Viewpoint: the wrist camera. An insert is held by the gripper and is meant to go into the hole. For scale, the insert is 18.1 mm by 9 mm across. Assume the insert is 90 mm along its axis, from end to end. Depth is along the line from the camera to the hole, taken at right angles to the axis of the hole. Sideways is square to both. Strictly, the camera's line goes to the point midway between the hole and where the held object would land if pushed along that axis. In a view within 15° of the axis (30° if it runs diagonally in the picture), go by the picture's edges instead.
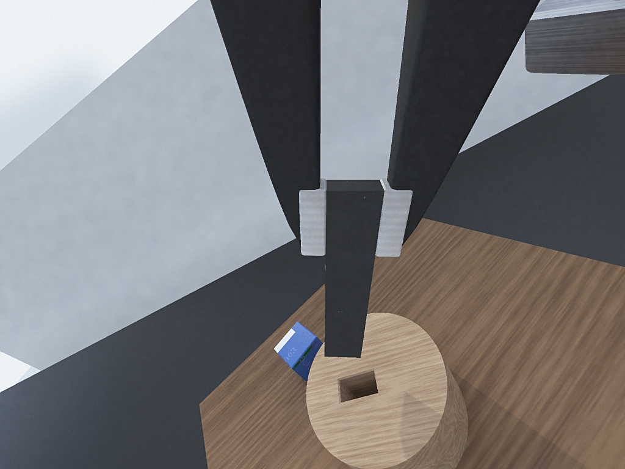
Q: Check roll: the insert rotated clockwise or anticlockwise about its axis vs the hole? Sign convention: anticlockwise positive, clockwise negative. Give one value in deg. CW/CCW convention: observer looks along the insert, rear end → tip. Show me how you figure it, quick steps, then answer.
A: Across its tip, its midline runs from (324, 348) to (359, 349)
Matched to the hole, that would run from (324, 349) to (359, 349)
So it's rolled about 2° clockwise
So: -2
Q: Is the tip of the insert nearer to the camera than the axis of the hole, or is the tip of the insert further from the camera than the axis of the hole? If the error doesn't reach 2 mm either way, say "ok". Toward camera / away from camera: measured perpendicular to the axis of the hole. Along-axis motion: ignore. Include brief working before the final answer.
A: Tip at (342, 349), hole at (357, 385)
Gap along the axis ≈ 17.9 mm
Pushed straight in, it lands at (356, 365)
Its miss has a component of 13.3 px further from the camera
Scale that way ≈ 1.74 px/mm
Offset = 13.3 / 1.74 = 7.6 mm
So: further
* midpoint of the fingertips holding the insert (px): (349, 248)
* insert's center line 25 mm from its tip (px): (344, 316)
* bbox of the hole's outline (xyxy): [338, 369, 377, 402]
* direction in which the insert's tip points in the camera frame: [0.02, 0.83, 0.55]
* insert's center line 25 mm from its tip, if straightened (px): (317, 321)
